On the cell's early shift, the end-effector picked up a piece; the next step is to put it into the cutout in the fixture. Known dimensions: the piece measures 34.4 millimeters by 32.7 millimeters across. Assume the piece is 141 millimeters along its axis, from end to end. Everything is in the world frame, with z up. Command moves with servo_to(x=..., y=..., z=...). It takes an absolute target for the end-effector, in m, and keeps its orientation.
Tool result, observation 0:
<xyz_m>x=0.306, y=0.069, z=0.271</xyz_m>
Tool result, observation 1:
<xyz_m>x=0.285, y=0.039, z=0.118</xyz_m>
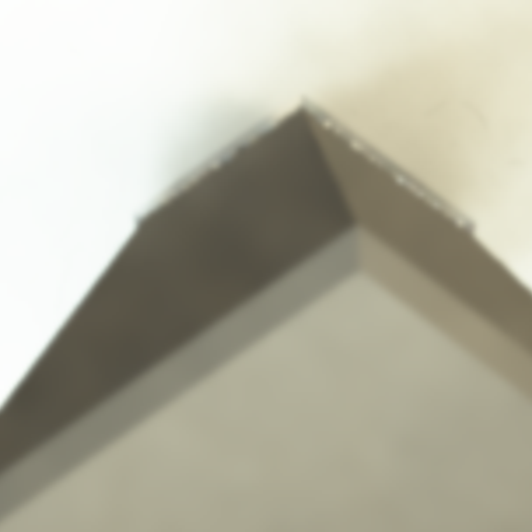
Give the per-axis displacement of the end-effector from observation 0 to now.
x=-0.021, y=-0.030, z=-0.153
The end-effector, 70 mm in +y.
servo_to(x=0.285, y=0.109, z=0.118)
